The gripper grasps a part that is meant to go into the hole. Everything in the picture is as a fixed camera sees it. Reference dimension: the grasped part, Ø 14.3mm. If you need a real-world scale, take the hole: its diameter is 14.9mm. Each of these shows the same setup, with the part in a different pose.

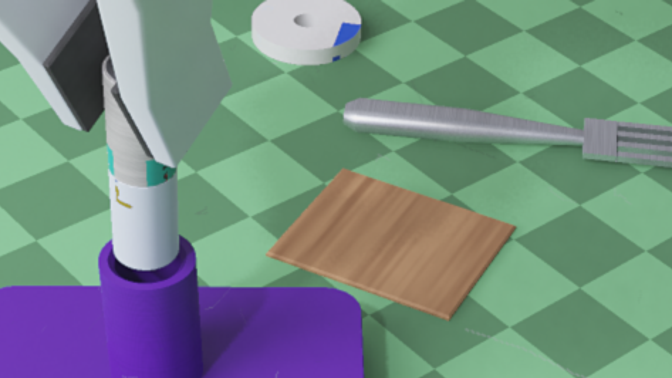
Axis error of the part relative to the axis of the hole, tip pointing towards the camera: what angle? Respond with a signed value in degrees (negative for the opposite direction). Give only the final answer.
-5
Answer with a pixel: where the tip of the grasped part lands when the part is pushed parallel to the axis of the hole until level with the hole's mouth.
[147, 258]

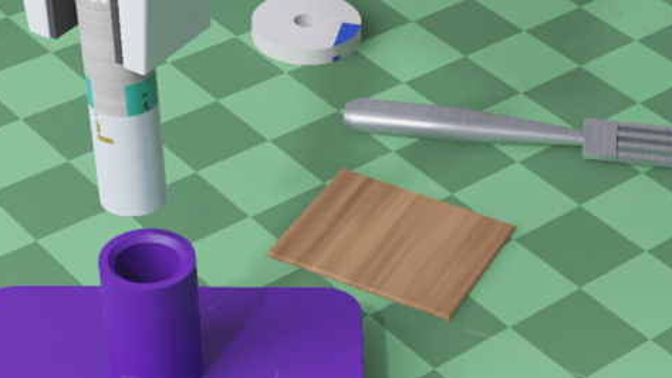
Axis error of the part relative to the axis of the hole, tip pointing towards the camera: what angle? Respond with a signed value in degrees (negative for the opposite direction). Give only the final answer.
4
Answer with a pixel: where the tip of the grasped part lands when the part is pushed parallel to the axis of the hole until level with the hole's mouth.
[140, 260]

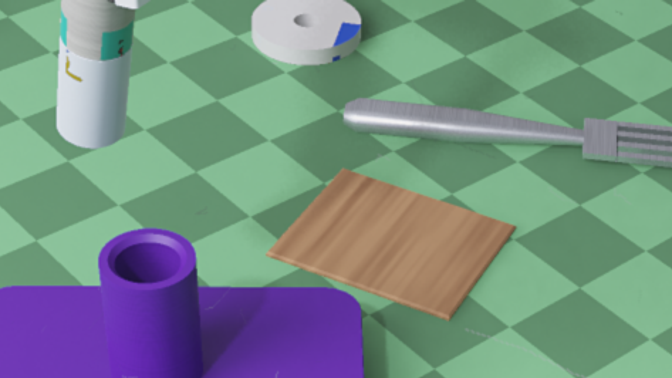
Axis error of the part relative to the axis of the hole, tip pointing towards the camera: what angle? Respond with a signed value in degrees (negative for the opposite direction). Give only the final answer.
-9
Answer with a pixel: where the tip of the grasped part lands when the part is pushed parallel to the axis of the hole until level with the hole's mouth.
[103, 240]

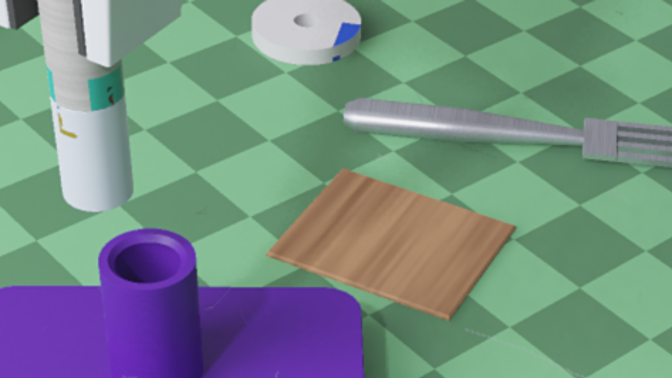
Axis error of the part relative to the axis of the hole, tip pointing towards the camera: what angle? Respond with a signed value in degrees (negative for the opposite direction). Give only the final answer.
0
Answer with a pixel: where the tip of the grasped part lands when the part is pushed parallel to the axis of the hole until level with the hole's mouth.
[110, 294]

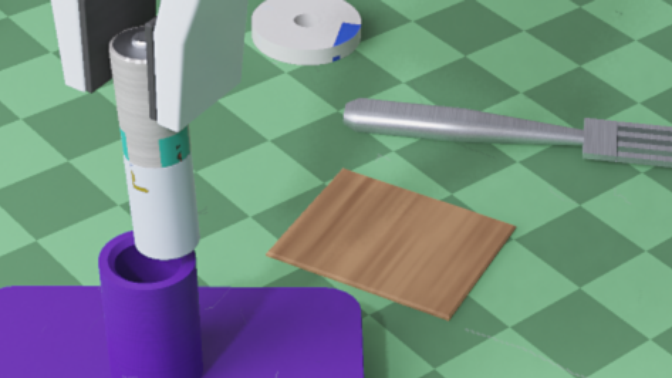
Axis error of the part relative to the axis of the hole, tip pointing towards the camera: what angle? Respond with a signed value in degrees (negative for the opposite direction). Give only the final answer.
2
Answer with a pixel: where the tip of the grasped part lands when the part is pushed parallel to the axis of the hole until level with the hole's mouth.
[169, 253]

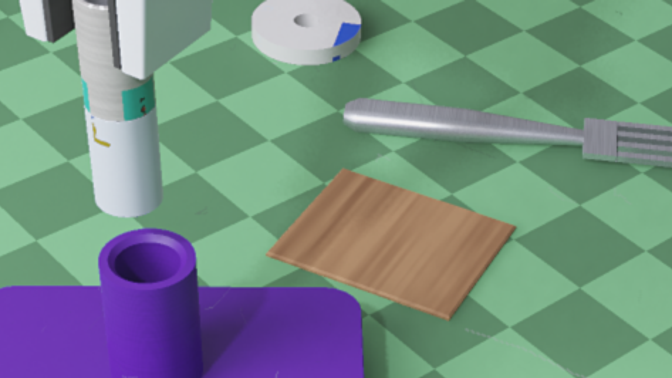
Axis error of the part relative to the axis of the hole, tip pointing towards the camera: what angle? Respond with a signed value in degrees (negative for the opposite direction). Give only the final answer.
0
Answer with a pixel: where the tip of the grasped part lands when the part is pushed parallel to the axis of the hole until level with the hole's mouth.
[136, 268]
